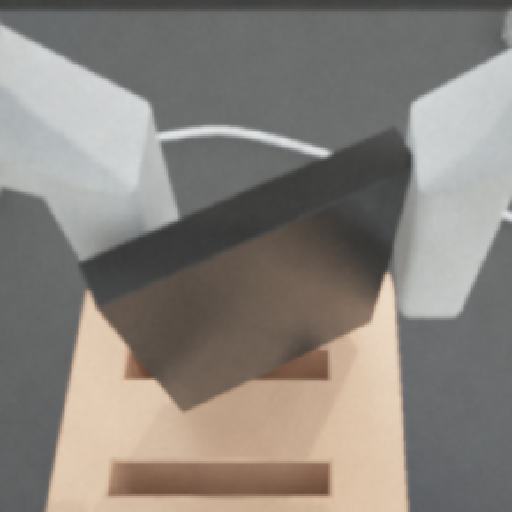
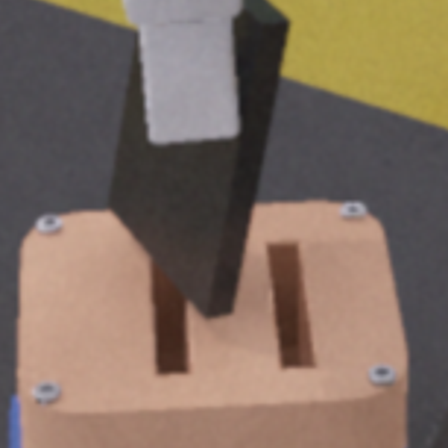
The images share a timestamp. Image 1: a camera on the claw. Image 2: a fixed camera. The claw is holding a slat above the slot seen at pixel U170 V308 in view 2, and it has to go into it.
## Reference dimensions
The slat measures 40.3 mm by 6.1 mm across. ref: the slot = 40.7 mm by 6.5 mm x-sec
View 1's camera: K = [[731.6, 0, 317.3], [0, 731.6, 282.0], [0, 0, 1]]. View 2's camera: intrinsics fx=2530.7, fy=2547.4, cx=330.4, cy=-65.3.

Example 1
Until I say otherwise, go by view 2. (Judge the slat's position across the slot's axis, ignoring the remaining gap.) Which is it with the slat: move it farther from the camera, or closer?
Move it closer to the camera, 9 mm.
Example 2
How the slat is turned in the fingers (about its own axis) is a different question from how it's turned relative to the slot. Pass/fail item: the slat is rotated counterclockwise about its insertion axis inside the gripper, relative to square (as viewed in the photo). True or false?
True
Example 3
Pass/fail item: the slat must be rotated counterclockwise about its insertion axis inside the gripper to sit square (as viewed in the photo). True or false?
False
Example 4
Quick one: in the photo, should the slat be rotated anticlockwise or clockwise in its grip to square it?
It should be rotated clockwise in its grip.
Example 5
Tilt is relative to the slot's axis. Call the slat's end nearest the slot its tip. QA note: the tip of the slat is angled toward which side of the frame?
Left
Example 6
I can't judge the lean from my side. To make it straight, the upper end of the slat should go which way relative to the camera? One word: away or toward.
toward
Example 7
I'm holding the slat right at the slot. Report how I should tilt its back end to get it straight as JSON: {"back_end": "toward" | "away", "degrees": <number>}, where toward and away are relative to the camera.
{"back_end": "toward", "degrees": 1.6}
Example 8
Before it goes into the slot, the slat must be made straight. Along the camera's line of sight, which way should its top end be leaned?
Toward the camera
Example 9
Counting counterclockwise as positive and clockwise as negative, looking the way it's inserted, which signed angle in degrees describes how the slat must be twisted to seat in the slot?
-26.8°
